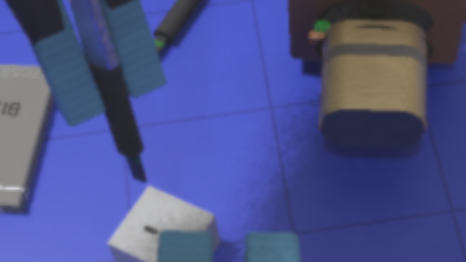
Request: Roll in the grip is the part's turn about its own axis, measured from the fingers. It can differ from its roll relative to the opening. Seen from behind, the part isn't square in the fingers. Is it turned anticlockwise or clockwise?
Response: anticlockwise
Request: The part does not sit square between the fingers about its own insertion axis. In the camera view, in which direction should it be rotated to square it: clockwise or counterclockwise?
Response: Clockwise
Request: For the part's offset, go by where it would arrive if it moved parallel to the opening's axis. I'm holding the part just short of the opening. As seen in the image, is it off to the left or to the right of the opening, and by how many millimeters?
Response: To the right, 1.2 mm
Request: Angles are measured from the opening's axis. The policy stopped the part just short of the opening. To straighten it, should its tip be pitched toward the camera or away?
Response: Its tip should be pitched away from the camera.
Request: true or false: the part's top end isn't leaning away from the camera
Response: false
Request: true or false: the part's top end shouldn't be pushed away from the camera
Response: true
